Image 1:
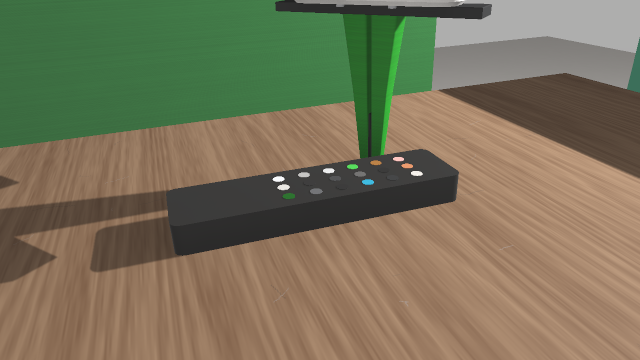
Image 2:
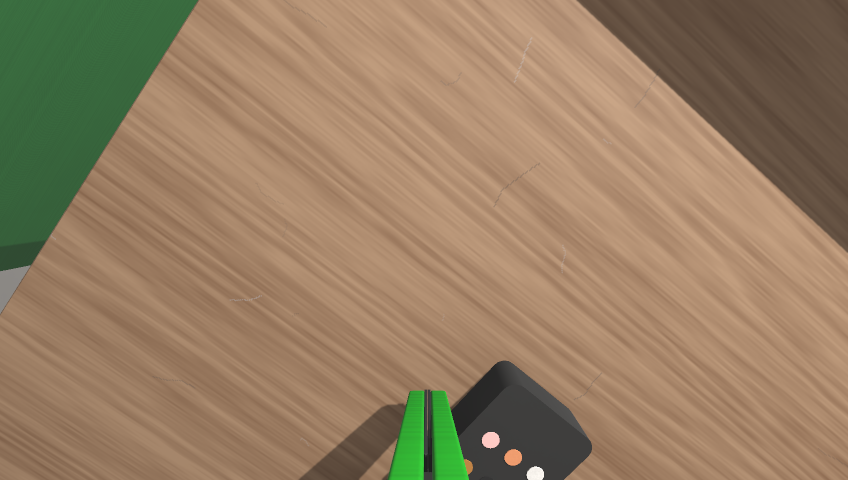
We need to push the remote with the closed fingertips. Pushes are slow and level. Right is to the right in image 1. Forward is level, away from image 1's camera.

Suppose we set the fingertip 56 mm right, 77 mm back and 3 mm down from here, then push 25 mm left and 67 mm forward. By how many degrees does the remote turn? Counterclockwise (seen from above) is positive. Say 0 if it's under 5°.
24
